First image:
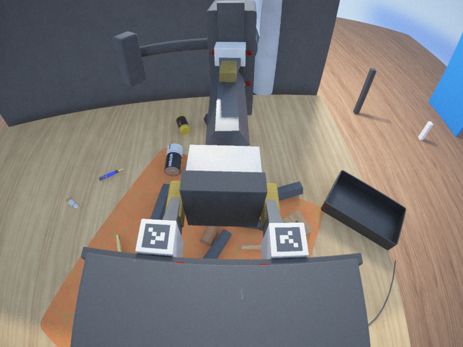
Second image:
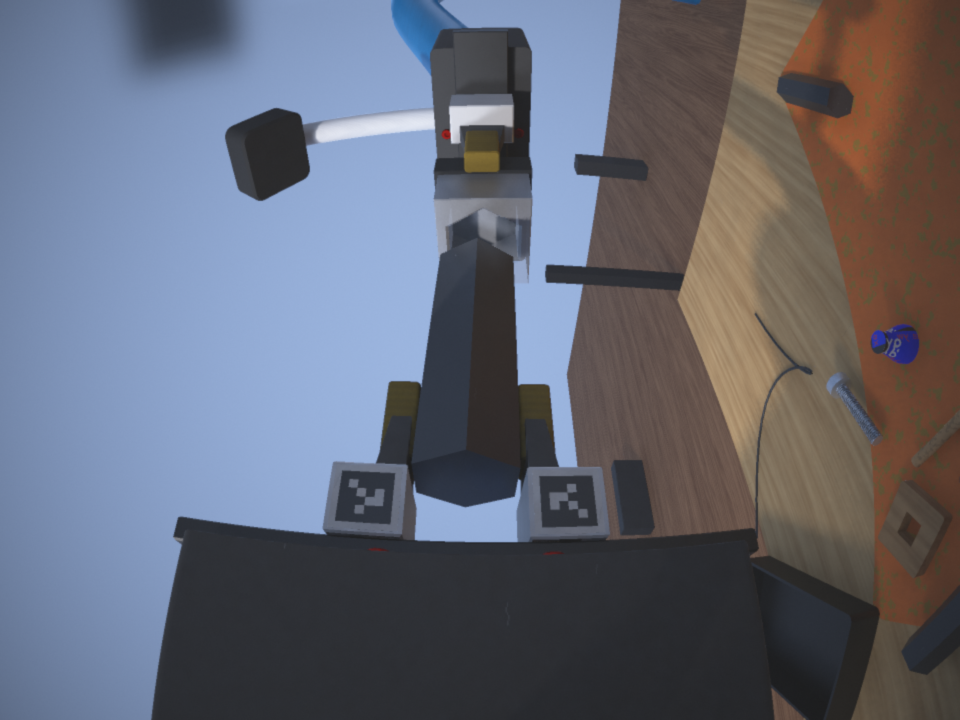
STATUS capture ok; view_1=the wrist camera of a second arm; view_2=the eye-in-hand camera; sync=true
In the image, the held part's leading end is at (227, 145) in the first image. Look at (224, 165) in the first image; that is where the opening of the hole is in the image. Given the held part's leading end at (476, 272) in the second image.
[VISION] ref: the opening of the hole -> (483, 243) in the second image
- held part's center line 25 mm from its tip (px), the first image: (227, 119)
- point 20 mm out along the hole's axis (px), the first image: (224, 142)
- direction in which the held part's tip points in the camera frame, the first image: [0.01, 0.80, -0.60]
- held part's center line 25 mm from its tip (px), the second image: (473, 320)
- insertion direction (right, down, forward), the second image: [0.01, -0.74, 0.67]
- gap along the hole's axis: 14.6 mm
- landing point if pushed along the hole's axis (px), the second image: (476, 248)
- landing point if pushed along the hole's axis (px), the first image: (227, 162)
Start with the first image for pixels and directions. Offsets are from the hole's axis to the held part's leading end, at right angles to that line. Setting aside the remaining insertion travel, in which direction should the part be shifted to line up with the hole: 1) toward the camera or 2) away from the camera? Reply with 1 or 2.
2
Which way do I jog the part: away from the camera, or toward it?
away
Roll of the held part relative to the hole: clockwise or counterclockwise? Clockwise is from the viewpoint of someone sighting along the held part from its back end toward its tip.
clockwise
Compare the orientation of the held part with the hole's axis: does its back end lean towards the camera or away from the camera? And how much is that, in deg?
1° towards
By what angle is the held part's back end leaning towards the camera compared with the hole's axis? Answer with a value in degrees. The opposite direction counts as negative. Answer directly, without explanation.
1
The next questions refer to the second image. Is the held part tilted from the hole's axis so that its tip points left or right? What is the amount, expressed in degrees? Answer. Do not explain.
1° right
